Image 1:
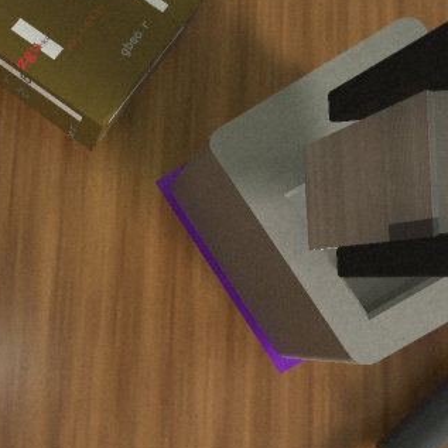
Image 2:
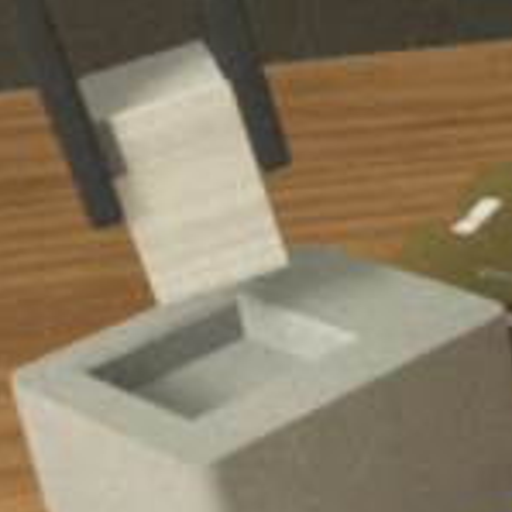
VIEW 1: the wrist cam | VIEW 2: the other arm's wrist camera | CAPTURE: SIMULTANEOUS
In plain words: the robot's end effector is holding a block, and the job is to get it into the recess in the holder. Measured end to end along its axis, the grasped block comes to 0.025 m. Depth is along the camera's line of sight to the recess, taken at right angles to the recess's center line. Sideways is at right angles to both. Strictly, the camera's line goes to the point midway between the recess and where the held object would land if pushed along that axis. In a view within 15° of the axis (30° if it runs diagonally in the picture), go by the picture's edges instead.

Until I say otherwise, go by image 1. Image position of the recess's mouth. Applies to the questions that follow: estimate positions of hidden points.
(392, 218)
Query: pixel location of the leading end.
(357, 194)
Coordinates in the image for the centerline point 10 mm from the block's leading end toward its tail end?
(406, 182)
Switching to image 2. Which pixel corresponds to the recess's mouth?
(216, 352)
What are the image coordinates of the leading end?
(214, 263)
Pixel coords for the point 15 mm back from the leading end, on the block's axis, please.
(175, 154)
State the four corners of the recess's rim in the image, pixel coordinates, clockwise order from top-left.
(80, 366), (236, 295), (352, 338), (192, 416)
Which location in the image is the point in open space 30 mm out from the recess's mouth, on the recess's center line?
(162, 116)
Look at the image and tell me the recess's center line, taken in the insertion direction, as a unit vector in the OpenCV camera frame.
[0.11, 0.87, 0.49]
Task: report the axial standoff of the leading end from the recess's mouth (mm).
7.5
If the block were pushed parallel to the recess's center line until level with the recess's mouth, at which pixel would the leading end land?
(226, 318)
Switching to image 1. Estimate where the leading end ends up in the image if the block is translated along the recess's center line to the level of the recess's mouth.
(330, 206)
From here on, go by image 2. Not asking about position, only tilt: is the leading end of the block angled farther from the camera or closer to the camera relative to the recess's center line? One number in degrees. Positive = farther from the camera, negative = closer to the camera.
+3
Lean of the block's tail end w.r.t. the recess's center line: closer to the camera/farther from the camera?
Closer
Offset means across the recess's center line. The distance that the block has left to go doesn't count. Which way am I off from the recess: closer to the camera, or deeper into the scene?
Deeper into the scene.
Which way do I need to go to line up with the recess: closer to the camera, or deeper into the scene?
Closer to the camera.
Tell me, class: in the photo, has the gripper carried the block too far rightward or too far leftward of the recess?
It has carried it too far rightward.
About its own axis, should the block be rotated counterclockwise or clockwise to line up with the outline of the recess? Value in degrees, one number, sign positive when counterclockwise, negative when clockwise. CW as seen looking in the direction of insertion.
+26
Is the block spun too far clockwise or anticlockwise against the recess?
clockwise
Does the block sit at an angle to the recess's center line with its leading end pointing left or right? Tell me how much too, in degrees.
6 degrees right
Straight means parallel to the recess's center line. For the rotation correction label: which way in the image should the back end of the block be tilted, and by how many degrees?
Right, 6°
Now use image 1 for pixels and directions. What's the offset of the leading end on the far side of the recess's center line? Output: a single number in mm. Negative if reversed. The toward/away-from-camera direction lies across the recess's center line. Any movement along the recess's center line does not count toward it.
-8.2
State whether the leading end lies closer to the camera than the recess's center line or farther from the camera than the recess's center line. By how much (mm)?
8.2 mm closer
